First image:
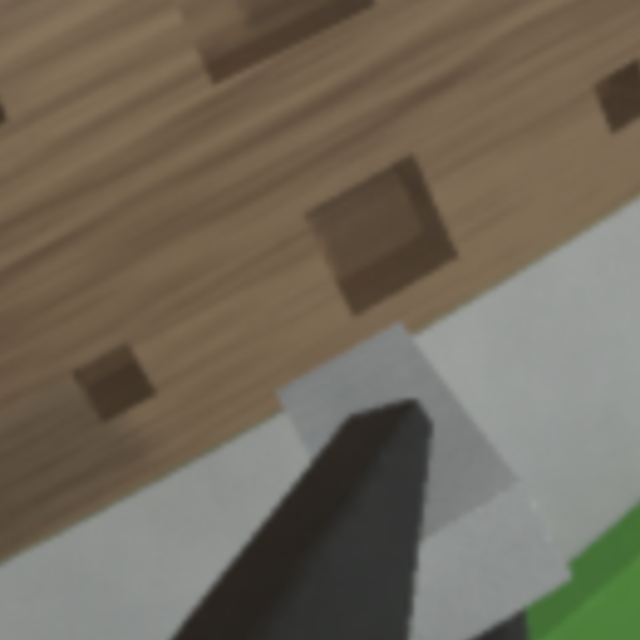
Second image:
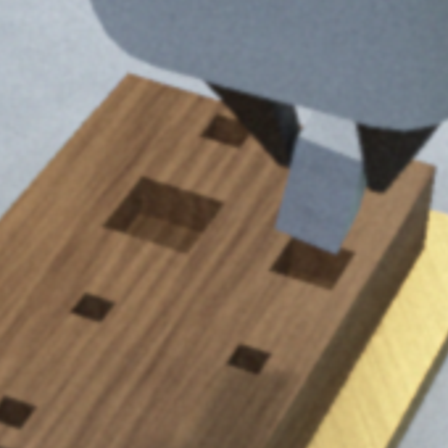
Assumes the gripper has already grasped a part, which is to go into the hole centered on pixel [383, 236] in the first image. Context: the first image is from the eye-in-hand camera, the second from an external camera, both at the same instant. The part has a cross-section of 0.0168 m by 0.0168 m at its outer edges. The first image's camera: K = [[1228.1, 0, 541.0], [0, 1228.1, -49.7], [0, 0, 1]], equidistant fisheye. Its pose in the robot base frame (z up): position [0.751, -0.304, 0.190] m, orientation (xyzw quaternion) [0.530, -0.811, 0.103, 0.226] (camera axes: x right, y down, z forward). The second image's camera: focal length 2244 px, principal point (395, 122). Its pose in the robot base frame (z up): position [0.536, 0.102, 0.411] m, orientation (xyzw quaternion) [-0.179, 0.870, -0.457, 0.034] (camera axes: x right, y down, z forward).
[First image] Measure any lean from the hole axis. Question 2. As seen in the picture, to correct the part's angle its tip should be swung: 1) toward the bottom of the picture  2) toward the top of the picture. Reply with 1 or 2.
1

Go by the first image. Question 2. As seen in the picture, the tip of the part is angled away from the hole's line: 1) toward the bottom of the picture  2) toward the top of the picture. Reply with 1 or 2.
2

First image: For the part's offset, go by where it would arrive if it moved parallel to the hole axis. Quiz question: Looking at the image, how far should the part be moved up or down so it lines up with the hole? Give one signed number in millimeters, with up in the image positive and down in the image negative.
+11.5 mm

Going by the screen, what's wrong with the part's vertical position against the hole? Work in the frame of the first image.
It's low

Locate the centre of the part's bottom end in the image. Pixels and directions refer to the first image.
(365, 404)

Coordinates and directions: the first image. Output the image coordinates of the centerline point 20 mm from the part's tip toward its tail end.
(428, 503)

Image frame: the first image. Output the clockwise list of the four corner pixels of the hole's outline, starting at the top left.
(302, 213), (413, 152), (459, 257), (353, 318)

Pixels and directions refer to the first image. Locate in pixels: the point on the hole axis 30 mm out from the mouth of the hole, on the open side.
(474, 305)

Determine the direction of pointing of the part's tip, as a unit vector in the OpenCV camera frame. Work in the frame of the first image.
[-0.45, -0.24, 0.86]

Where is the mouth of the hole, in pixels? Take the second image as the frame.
(312, 261)

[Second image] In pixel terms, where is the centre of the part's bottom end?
(317, 220)

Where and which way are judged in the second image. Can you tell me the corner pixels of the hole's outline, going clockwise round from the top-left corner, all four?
(294, 232), (356, 252), (331, 291), (268, 270)

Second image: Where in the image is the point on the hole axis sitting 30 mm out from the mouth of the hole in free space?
(322, 171)

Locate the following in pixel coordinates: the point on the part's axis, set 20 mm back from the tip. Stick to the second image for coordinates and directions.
(332, 164)

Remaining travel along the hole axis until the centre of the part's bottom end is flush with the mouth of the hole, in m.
0.0277 m

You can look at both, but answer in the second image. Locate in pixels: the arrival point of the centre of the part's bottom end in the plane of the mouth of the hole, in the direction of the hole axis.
(308, 304)

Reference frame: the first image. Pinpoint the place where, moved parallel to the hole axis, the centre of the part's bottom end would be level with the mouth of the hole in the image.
(295, 325)

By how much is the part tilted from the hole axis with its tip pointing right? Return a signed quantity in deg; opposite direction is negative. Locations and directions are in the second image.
-6.5
